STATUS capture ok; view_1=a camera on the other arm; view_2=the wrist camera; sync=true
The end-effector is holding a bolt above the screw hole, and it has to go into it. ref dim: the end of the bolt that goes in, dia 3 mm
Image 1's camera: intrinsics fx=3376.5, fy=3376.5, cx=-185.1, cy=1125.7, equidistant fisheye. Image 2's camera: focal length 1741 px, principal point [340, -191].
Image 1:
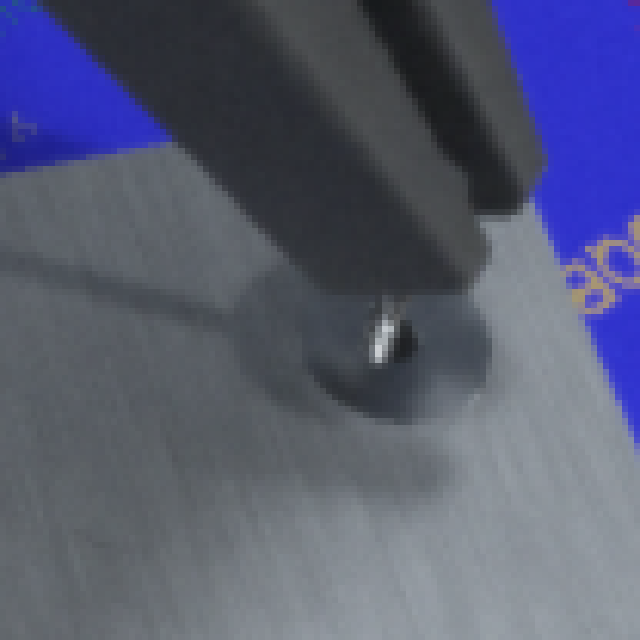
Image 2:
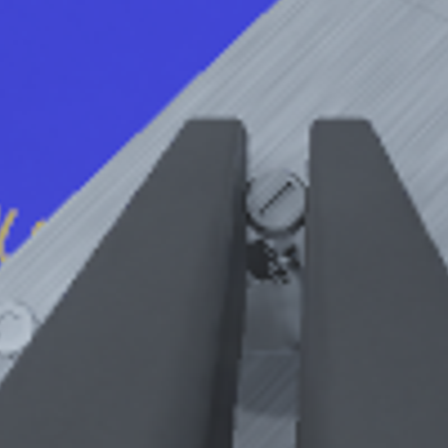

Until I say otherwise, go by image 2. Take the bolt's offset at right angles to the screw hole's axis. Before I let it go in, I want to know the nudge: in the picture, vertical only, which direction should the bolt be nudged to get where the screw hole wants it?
Up
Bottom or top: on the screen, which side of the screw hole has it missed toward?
bottom
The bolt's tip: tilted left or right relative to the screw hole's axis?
right
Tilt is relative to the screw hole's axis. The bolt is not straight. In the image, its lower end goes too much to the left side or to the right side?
right
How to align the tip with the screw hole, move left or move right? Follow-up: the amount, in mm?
left, 1.9 mm
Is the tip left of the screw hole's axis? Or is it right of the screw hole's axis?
right
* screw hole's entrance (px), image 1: [395, 339]
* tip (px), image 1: [375, 347]
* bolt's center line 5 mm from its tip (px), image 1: [386, 317]
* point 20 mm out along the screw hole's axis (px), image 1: [429, 217]
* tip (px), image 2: [284, 269]
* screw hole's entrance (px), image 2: [266, 258]
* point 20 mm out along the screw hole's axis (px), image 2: [267, 213]
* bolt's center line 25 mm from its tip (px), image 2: [276, 204]
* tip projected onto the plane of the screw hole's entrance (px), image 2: [284, 270]
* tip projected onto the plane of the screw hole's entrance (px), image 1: [375, 348]
